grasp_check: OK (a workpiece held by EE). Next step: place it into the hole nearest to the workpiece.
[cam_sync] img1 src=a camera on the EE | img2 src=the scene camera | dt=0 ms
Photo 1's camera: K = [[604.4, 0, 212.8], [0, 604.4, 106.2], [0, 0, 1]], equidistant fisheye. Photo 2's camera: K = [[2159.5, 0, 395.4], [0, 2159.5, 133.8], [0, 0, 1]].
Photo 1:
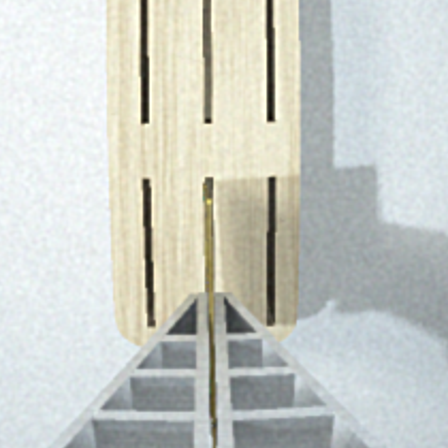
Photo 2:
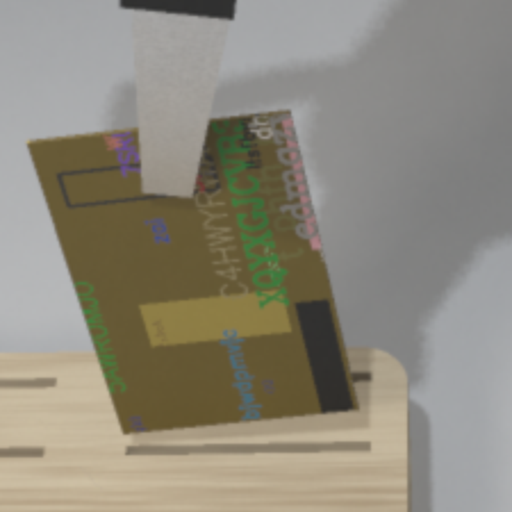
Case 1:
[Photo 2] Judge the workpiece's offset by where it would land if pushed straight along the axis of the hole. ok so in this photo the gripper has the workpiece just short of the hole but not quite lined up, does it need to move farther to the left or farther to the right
farther to the right
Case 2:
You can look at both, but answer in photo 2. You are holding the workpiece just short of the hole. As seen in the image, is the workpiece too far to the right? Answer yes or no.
No
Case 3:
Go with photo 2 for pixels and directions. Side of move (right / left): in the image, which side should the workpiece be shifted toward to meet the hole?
Right
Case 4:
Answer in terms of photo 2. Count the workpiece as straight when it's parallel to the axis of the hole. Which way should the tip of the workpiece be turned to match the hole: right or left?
Left
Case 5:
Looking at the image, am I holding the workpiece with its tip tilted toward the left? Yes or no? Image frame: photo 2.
No
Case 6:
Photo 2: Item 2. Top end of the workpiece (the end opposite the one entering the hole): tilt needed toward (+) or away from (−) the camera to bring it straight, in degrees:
2°
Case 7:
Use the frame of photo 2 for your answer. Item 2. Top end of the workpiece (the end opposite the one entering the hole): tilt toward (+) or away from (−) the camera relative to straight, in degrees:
-2°
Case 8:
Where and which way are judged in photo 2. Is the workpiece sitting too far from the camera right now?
No
